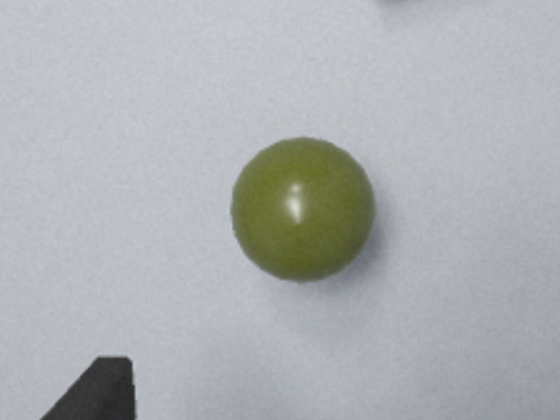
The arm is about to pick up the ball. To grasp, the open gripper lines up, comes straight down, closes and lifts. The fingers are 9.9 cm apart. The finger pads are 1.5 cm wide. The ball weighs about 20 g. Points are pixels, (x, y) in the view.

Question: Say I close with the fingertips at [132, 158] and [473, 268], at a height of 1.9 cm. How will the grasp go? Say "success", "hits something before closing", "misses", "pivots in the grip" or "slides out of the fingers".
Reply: success
